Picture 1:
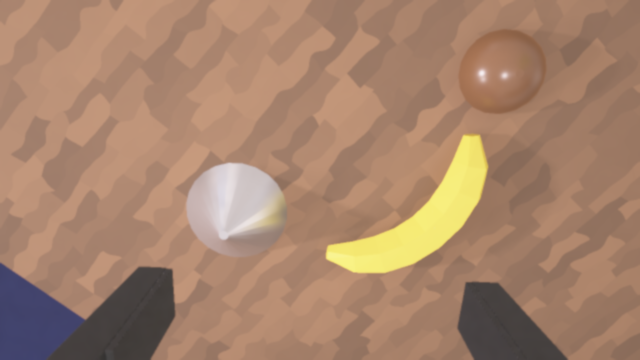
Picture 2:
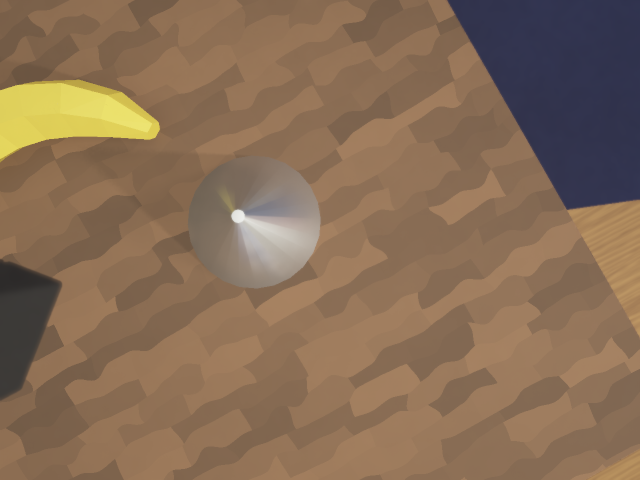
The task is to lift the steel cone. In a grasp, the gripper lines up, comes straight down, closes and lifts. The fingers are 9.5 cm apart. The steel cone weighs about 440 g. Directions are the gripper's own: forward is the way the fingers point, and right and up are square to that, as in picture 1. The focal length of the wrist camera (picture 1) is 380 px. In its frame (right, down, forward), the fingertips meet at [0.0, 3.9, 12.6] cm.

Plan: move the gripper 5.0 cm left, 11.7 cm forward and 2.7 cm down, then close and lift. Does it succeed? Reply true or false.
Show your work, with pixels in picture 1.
Open fingertips: [165, 222] and [313, 229]
Their height above the table: 2.5 cm
Way in: clear.
The fingers overlap it by 1.4 cm from their tips.
They meet a corner or a slope.
That's too steep for friction to hold.
Answer: false

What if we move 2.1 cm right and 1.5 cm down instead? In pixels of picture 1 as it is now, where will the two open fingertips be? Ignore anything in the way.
[238, 332] and [514, 344]

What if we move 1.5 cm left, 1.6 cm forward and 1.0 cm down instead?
[151, 288] and [402, 300]
